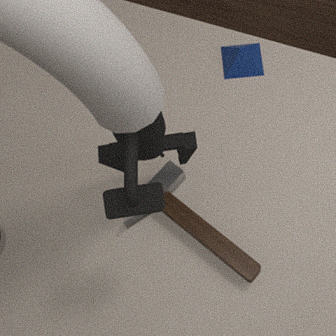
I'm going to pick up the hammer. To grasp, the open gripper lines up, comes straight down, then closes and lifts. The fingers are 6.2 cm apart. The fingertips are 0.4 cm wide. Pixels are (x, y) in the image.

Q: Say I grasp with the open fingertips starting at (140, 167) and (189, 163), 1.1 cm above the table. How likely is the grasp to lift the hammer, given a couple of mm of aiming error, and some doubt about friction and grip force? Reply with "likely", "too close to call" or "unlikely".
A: unlikely
